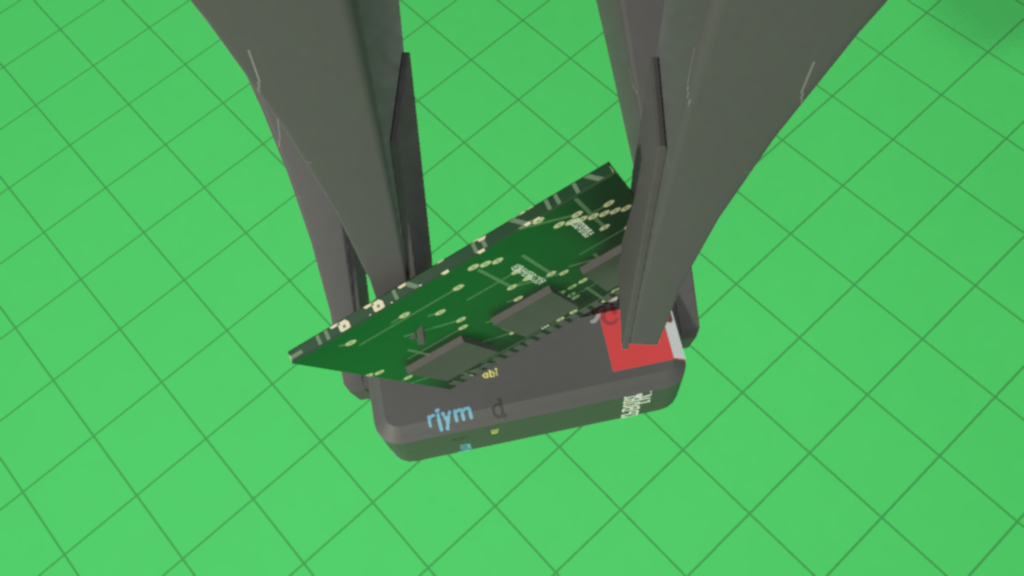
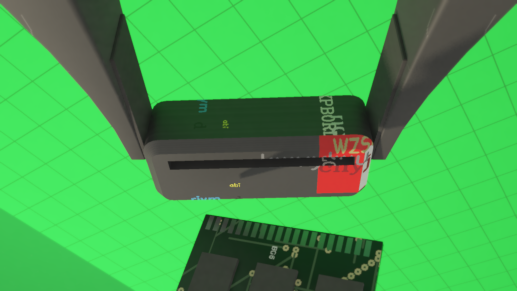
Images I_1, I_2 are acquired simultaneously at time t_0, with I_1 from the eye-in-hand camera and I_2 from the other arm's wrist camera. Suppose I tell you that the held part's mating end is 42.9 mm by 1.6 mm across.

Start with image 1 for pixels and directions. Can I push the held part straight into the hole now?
No. Tilt the held part's tail end 16° to the right and 12° away from the viewer, pivoting on its leading end. Twist it 13° clockwise, as seen from its tail end. Move the held part 7 mm to the left and 6 mm away from the viewer. Then guide it straight in.
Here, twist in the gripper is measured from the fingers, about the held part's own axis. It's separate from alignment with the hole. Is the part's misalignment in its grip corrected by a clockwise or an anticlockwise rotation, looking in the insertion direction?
Clockwise
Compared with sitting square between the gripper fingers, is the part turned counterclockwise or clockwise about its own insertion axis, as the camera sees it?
Counterclockwise
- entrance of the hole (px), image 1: (520,321)
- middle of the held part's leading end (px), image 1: (561,322)
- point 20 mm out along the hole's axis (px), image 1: (513,275)
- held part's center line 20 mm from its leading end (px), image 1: (523,304)
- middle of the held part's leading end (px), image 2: (288,227)
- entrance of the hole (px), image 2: (261,163)
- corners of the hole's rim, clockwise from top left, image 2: (167,161), (355,156), (354,165), (169,169)
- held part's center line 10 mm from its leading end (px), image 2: (276,268)
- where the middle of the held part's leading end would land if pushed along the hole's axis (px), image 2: (286,180)
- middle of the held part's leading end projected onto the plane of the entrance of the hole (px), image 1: (562,350)
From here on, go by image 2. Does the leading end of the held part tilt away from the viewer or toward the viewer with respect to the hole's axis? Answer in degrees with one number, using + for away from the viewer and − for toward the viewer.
-10
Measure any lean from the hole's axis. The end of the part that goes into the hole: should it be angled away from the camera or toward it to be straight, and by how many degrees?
Away from the camera, 10°
